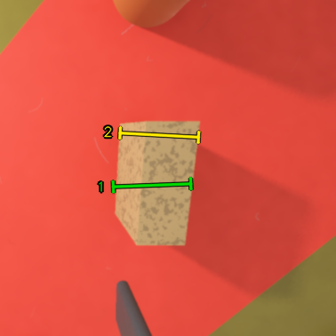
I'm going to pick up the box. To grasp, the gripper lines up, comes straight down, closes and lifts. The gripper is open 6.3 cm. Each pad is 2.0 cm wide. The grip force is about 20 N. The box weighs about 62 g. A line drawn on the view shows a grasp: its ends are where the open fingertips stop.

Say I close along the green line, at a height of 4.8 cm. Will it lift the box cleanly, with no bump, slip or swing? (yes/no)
yes
